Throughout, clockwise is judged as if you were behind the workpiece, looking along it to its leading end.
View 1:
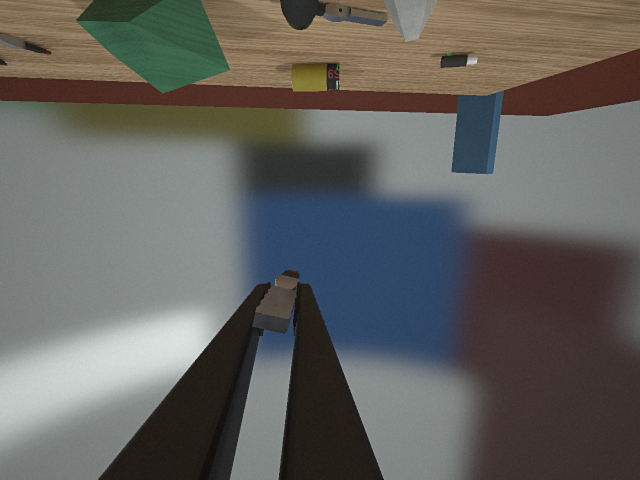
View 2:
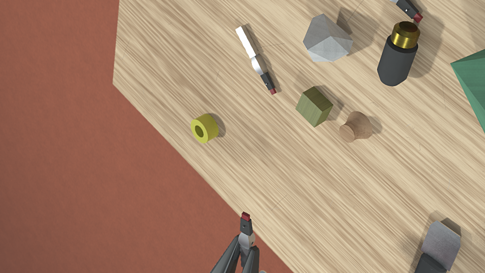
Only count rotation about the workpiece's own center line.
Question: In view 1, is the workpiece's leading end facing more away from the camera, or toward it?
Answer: away

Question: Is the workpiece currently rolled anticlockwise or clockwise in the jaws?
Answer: clockwise

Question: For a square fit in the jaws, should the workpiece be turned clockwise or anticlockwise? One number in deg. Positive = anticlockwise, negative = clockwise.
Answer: 13
